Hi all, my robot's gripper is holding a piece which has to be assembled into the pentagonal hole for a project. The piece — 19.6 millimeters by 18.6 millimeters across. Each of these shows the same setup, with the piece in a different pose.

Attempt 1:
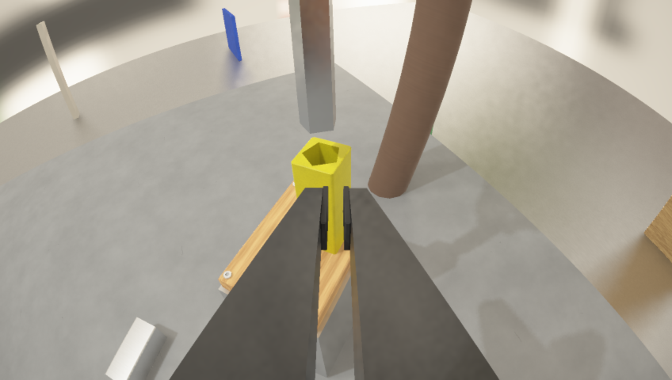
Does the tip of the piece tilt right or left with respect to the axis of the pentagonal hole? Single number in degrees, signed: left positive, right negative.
0
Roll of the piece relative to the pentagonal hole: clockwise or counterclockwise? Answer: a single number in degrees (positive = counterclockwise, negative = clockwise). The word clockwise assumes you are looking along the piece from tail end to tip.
0
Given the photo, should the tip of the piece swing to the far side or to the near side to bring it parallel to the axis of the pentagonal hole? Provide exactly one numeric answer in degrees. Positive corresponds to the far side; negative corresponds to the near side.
1
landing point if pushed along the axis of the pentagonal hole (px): (321, 156)
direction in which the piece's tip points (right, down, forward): [0.03, 0.73, 0.68]

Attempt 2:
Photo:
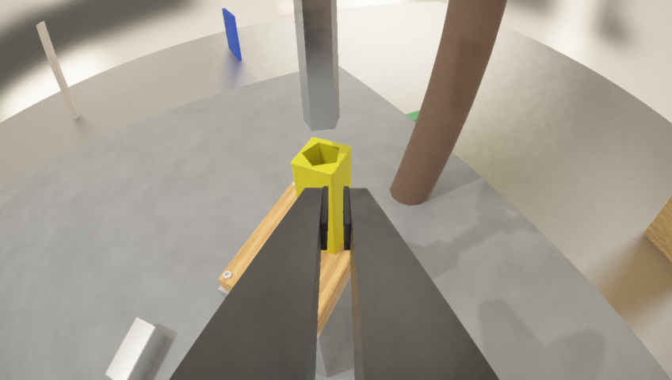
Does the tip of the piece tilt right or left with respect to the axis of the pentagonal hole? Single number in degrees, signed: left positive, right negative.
0
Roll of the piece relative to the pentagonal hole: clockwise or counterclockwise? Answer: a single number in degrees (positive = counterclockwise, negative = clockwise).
-5
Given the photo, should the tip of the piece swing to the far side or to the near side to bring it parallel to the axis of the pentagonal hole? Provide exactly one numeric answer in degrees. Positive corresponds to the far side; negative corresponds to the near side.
0
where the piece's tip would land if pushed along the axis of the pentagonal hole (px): (323, 151)
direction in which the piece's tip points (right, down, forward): [0.02, 0.71, 0.70]

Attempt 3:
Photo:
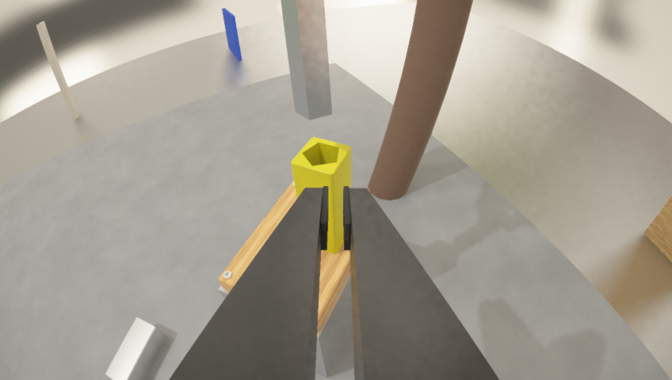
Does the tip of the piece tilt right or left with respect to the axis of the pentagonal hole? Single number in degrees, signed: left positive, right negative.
-2
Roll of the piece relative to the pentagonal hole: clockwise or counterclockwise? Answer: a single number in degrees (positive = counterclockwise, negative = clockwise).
12
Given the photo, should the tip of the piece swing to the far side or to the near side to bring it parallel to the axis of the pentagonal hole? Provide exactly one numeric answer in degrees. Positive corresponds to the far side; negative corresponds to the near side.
2
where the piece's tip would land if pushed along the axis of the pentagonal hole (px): (318, 154)
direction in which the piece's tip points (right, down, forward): [0.05, 0.73, 0.68]

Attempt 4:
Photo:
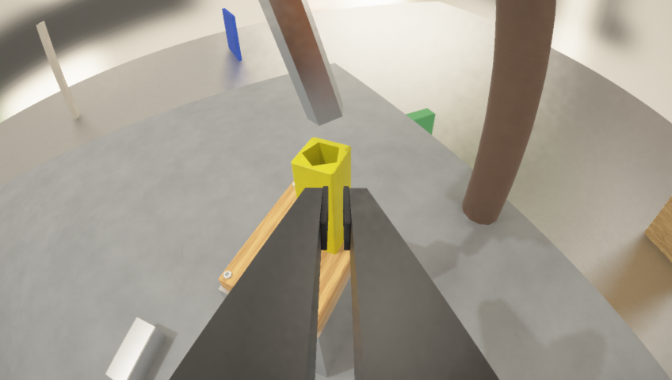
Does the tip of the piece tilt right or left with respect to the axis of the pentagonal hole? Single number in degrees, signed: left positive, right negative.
-15
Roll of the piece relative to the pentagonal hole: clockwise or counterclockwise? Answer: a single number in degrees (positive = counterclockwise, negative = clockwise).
4
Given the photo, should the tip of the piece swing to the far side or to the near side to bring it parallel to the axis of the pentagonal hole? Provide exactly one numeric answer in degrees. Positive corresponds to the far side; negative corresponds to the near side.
2
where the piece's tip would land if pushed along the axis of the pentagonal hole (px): (329, 160)
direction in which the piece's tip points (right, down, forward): [0.29, 0.69, 0.66]
